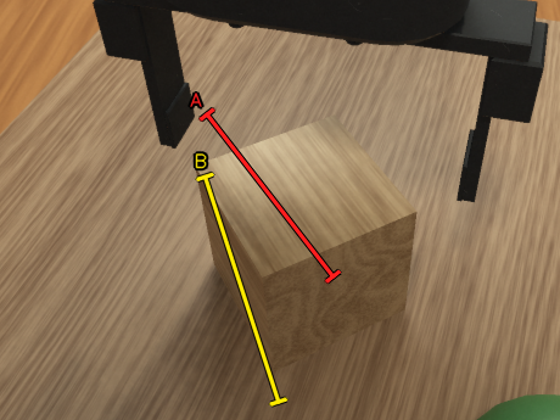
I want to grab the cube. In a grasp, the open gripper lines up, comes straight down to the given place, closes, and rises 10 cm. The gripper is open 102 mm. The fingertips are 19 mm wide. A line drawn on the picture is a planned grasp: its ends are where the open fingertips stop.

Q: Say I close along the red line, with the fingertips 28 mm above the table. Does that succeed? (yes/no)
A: no
